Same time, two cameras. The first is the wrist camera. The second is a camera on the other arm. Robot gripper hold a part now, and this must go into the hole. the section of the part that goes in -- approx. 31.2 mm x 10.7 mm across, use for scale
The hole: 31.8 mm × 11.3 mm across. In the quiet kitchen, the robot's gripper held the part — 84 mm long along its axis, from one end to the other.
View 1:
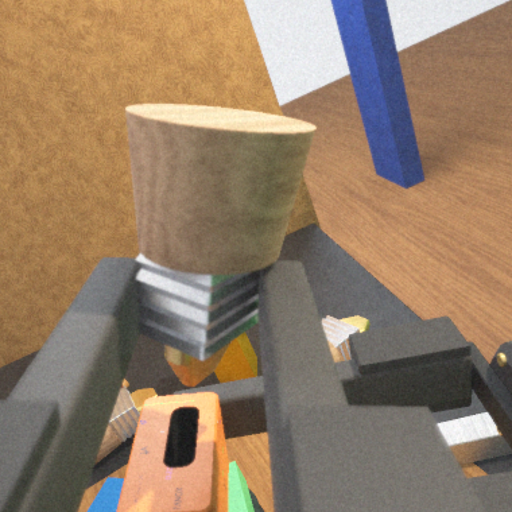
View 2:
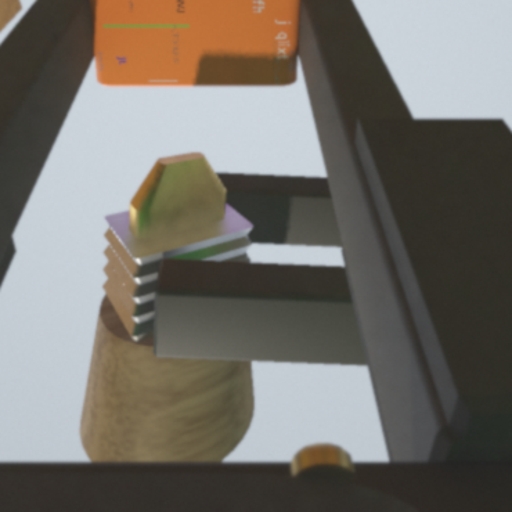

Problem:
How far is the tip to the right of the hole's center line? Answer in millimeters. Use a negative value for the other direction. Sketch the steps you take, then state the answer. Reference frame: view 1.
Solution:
Tip at [198, 375], hole at [182, 434]
Gap along the axis ≈ 25.6 mm
Pushed straight in, it lands at [208, 432]
Its miss has a component of 26.3 px right
Scale that way ≈ 2.77 px/mm
Offset = 26.3 / 2.77 = 9.5 mm
Answer: 9.5
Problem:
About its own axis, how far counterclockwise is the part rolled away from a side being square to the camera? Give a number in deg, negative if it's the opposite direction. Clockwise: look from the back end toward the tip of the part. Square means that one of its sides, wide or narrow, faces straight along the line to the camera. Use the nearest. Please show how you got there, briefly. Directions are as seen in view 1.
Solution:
Across its tip, its midline runs from [192, 372] to [204, 378]
Square to the camera, that would run from [191, 374] to [206, 376]
So it's rolled about 32° clockwise
Answer: -32
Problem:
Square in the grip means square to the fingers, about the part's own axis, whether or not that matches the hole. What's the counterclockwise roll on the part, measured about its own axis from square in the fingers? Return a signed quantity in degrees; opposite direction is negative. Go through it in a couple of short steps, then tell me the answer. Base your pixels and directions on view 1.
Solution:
Across its tip, its midline runs from [192, 372] to [204, 378]
Square in the fingers, that would run from [191, 374] to [206, 376]
So it's rolled about 31° clockwise
Answer: -31
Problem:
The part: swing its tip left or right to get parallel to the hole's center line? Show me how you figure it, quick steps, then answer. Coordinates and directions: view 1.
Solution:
Tip at [198, 375]
50 mm back along its center line: [212, 236]
If it were straight, that would be at [174, 238]
The difference has a component of 38.0 px right
At about 3.34 px/mm, that's 38.0 / 3.34 = 11.4 mm
Its back end leans asin(11.4 / 50) = 13° that way, so its tip points left
Answer: right
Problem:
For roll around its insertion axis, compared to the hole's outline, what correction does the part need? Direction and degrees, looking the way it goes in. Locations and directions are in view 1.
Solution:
Counterclockwise 31°
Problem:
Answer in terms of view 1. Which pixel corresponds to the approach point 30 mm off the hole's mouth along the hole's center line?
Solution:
[168, 367]
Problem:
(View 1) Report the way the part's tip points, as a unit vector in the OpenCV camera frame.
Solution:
[-0.11, 0.90, 0.41]
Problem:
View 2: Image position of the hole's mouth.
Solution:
[182, 69]
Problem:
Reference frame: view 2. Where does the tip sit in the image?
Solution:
[181, 157]
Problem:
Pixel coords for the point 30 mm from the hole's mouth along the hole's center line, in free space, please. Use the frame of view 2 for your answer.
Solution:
[184, 152]
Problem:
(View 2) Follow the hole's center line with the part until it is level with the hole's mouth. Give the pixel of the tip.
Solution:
[178, 83]
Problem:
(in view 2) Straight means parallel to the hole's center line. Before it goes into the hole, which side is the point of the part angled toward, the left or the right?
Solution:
It's angled toward the right.
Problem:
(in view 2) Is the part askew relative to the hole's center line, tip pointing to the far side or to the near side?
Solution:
far side
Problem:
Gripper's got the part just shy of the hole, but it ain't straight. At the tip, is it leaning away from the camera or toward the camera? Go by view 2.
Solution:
Away
